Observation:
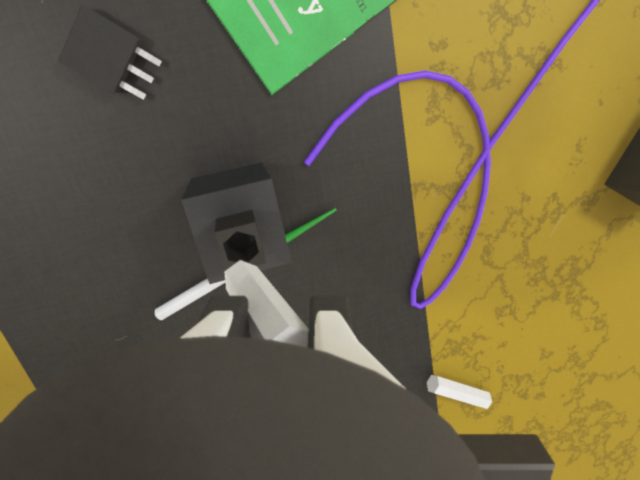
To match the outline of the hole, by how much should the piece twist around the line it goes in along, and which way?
Anticlockwise, 11°.
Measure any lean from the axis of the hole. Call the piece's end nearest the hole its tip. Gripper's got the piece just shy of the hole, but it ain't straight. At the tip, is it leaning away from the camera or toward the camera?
Away
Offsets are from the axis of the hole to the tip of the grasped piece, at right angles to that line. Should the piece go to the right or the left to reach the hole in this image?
The right
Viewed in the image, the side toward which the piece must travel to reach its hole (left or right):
Right
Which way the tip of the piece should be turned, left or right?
It should be turned to the right.
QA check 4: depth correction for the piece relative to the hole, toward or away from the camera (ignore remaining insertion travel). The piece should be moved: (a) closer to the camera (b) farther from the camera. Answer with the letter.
a
